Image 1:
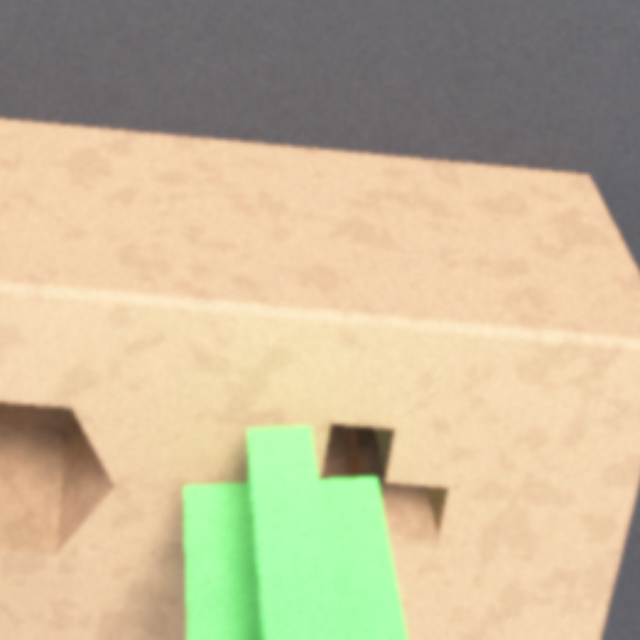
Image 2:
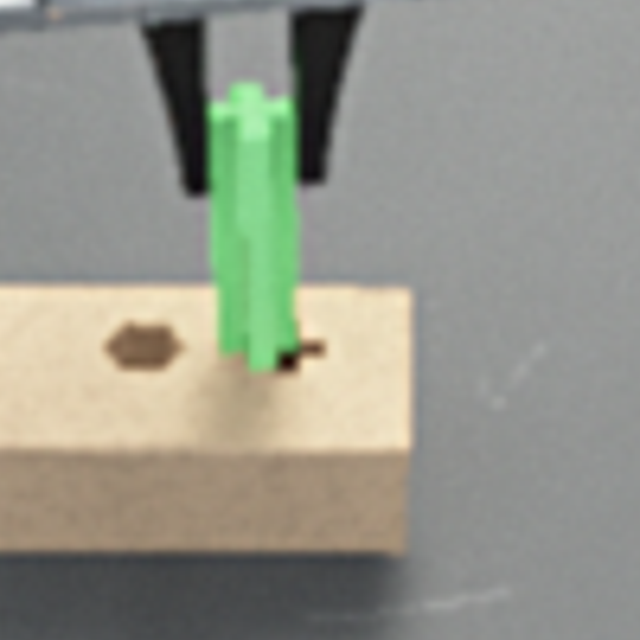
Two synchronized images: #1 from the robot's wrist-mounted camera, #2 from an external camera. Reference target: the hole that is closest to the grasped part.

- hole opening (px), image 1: [348, 506]
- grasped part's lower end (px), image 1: [280, 499]
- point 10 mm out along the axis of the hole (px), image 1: [364, 605]
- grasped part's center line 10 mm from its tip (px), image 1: [290, 598]
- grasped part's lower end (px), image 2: [257, 346]
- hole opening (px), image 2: [286, 347]
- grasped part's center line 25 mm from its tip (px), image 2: [254, 238]
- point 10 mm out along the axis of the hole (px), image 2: [285, 305]
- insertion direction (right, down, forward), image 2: [-0.02, 0.68, 0.74]
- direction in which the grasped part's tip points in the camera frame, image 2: [-0.02, 0.68, 0.74]
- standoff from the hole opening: 0.1 mm
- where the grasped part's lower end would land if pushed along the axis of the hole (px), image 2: [257, 346]
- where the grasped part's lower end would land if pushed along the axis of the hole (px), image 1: [280, 497]
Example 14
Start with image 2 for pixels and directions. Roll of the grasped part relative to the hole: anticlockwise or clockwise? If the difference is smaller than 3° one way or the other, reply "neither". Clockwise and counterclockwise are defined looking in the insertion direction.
anticlockwise
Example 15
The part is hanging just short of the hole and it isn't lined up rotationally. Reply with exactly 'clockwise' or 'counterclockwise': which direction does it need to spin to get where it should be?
clockwise
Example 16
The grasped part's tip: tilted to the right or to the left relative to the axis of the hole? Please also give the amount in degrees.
0°
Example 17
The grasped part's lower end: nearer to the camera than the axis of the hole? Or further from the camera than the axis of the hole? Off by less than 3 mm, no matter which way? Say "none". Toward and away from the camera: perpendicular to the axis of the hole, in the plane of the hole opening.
none
